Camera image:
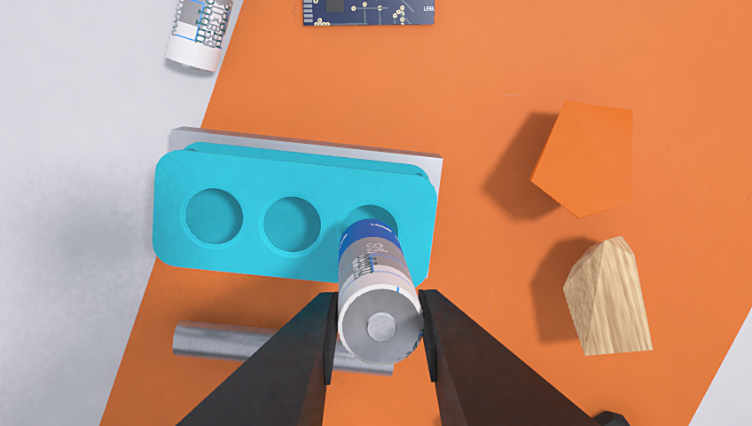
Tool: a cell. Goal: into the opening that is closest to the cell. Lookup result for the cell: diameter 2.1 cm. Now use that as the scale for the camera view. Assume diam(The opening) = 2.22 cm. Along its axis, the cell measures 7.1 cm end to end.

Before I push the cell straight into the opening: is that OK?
No. Tilt the cell's tail end 3° left, pivoting on its tip. Shift the cell 1.2 mm down in the image. Then slide it straight in.
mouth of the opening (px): (369, 233)
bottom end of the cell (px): (369, 248)
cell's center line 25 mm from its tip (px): (372, 269)
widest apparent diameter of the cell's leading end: 61 px
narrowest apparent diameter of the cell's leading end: 58 px
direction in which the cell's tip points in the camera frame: [-0.05, -0.22, 0.97]
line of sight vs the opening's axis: 14°
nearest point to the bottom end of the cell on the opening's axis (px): (369, 251)
